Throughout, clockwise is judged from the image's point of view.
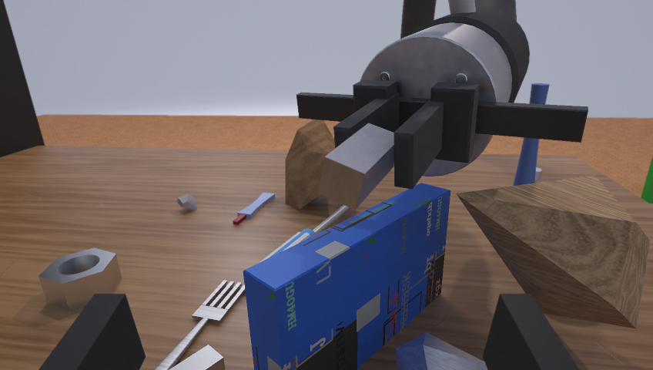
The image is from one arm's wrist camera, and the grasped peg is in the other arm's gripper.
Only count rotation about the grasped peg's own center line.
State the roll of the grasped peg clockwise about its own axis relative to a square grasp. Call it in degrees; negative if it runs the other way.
16
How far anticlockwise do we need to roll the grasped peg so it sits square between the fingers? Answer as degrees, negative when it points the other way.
16
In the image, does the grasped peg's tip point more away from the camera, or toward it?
Toward
